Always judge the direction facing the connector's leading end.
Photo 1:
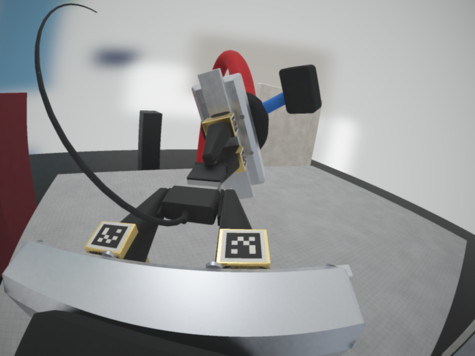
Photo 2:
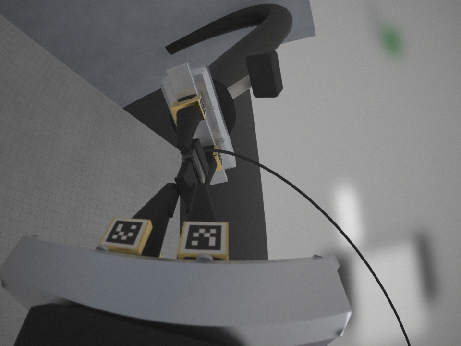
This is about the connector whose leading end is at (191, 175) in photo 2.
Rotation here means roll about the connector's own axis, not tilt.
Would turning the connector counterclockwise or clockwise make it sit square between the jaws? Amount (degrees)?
counterclockwise, 15°
